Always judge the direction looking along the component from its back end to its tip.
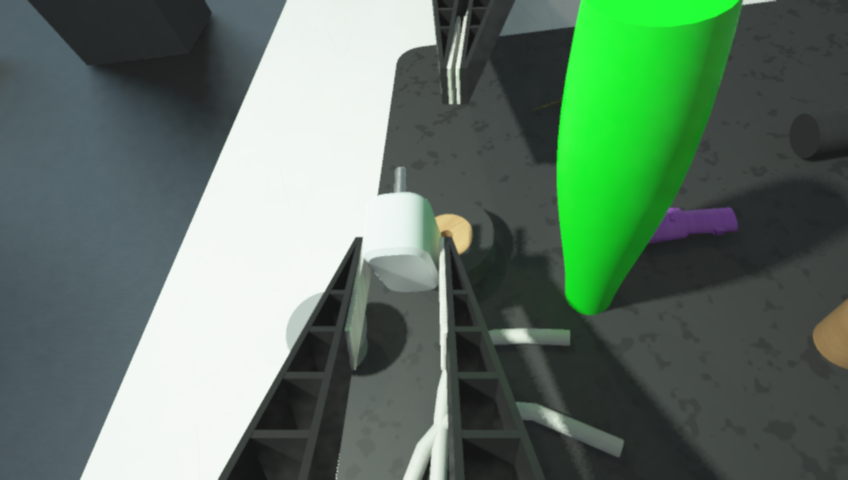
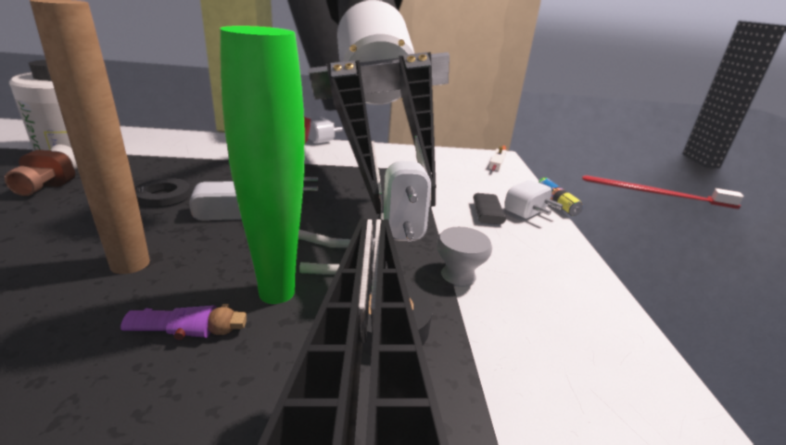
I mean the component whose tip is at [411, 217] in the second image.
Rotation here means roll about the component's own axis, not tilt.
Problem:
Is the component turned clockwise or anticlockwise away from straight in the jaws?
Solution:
Anticlockwise
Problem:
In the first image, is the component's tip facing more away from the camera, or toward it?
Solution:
Away
